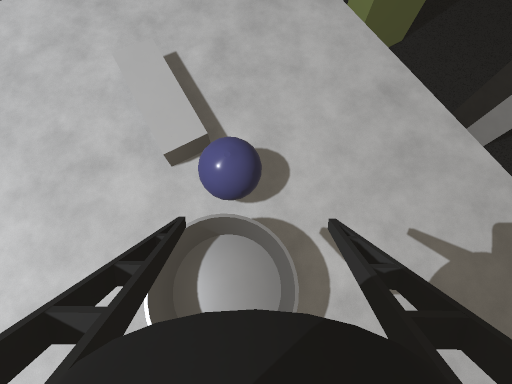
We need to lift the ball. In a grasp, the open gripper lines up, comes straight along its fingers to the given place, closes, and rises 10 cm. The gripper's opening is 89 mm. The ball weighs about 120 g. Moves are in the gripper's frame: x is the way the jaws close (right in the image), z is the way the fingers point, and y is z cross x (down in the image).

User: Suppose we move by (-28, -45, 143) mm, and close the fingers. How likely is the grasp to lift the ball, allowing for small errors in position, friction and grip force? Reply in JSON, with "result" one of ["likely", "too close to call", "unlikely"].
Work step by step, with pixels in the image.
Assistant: Open fingertips: (190, 132) and (272, 133)
Their height above the table: 68 mm
Way in: clear.
Between the pads: nothing. They close 3 mm to the side of it.
Answer: {"result": "unlikely"}

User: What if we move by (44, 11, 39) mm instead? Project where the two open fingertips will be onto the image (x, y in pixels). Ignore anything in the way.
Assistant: (256, 216) and (372, 218)

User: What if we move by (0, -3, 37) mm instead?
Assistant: (198, 200) and (316, 201)

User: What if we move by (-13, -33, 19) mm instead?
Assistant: (169, 163) and (304, 165)

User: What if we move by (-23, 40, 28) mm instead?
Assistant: (168, 256) and (285, 258)

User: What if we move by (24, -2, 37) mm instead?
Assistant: (230, 201) and (348, 202)

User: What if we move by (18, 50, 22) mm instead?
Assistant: (220, 272) and (339, 273)

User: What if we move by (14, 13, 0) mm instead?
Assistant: (209, 241) and (348, 242)

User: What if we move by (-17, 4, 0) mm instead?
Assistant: (159, 227) and (300, 229)
